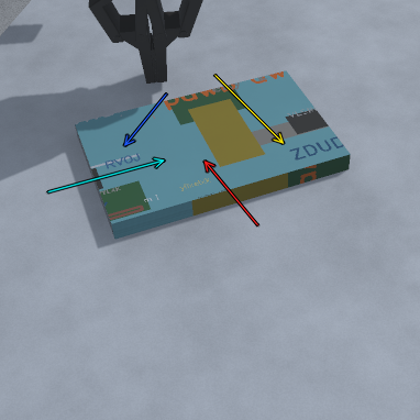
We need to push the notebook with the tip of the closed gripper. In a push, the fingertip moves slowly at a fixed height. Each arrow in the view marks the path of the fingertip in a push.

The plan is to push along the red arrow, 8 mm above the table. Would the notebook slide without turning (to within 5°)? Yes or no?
No
